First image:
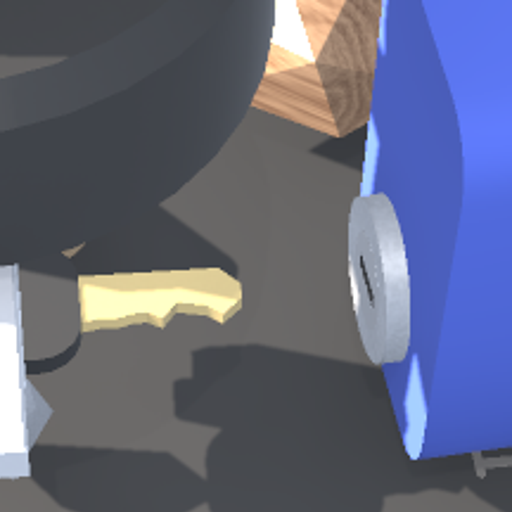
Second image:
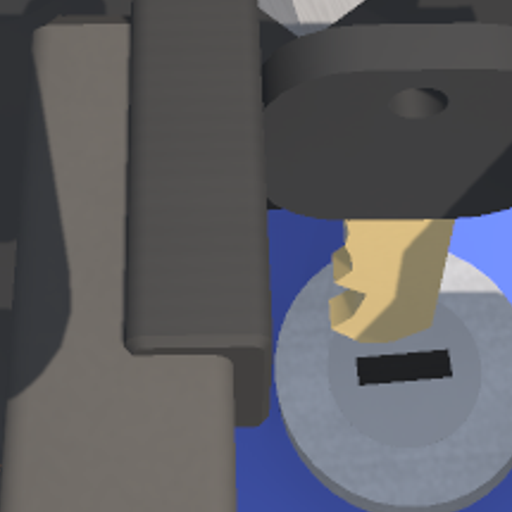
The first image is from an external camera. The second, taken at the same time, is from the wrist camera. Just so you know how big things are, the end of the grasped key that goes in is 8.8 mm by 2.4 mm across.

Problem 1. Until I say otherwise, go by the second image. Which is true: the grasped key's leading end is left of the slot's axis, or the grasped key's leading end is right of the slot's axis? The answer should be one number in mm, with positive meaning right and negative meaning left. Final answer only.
-2

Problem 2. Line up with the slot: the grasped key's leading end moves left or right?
right

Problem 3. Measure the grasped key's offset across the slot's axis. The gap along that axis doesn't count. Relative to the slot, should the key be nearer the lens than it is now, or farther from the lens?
Farther

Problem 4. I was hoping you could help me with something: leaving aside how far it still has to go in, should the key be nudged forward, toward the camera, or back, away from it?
back

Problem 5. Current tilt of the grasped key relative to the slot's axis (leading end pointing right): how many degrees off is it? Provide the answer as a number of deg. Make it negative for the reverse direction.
-5

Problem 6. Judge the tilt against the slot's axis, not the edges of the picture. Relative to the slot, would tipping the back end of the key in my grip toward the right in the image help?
No

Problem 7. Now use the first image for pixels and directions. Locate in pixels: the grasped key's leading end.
(240, 295)

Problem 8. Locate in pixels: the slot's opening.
(367, 280)

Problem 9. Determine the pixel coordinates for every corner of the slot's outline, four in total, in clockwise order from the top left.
(361, 252), (374, 298), (372, 309), (359, 264)

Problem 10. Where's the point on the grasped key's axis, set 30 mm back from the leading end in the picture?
(37, 308)

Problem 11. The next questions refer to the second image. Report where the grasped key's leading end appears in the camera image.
(375, 328)

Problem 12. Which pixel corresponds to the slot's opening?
(403, 367)

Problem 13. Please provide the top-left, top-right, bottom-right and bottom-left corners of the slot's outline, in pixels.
(355, 357), (448, 349), (452, 377), (358, 386)

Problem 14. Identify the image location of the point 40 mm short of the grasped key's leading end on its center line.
(415, 85)

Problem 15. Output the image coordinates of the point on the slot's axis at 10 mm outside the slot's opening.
(402, 325)

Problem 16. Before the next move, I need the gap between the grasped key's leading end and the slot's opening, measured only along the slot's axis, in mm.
20 mm

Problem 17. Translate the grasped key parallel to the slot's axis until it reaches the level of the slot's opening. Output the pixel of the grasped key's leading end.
(380, 412)

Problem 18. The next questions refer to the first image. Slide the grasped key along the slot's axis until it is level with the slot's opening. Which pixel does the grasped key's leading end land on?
(373, 277)
